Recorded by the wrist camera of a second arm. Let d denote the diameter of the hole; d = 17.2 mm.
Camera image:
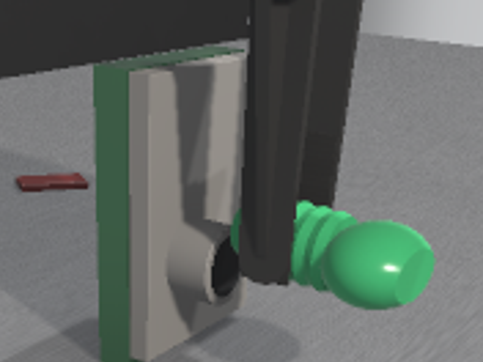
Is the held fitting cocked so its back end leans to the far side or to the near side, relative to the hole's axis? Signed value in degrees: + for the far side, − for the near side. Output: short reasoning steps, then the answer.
If it were straight, the held fitting would be seen about 62° from end-on
It's seen about 57° from end-on
Its back end leans 62 - 57 = 5° to the near side, so its tip points to the far side
=> -5
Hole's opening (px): [227, 266]
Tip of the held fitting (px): [245, 227]
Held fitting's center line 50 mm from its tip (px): [397, 270]
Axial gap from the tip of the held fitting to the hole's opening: 3.1 mm
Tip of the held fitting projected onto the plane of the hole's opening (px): [236, 225]
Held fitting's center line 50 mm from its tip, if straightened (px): [405, 264]
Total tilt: 6 degrees
